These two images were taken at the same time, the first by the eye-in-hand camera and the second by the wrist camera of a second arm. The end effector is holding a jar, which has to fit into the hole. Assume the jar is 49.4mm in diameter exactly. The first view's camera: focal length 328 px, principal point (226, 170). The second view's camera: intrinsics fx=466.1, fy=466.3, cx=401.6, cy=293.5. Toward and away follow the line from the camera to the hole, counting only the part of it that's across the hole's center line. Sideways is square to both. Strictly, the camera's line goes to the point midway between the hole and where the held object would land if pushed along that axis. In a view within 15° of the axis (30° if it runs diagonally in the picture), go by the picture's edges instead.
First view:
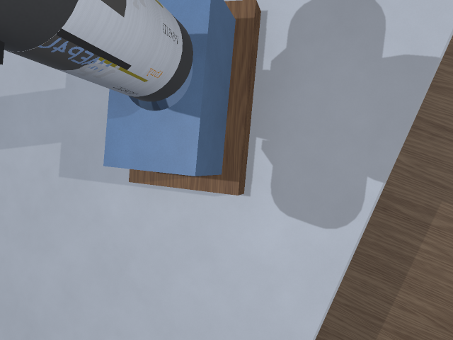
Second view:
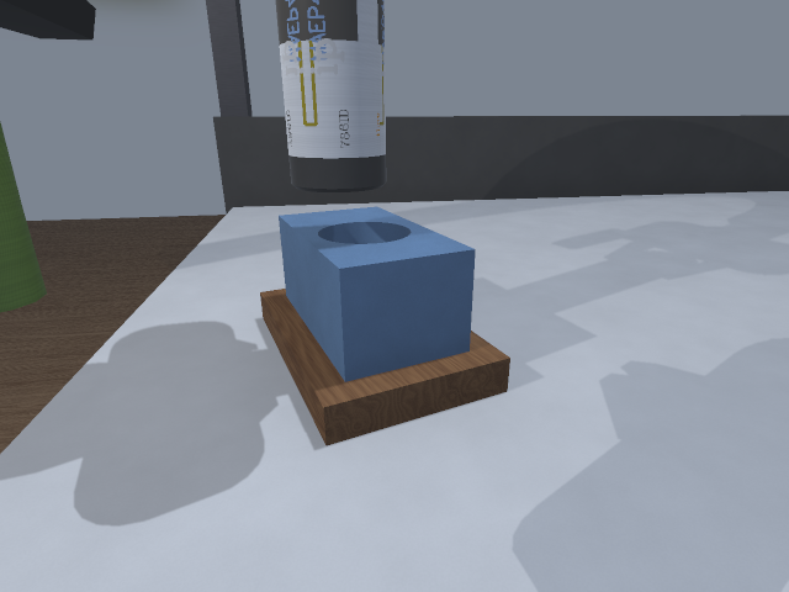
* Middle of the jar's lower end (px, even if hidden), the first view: (154, 59)
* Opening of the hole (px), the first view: (156, 71)
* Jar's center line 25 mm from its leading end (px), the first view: (129, 43)
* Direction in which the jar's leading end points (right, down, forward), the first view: [0.29, -0.01, 0.96]
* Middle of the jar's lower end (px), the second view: (339, 185)
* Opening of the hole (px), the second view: (364, 231)
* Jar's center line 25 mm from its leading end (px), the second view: (337, 135)
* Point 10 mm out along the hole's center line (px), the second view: (364, 214)
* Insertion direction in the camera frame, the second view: [0.00, 0.93, 0.36]
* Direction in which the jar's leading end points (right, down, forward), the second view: [0.00, 0.93, 0.36]
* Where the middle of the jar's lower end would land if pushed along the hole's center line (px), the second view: (341, 234)
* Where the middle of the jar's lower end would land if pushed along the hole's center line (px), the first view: (174, 72)
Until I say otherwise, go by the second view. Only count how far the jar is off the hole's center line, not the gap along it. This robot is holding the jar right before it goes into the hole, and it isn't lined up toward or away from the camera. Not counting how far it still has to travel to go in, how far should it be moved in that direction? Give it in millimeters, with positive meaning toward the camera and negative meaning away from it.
-4.3 mm
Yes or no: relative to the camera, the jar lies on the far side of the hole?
No
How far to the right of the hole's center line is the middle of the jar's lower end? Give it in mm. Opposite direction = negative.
-12.6
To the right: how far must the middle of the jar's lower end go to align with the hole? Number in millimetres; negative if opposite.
12.6
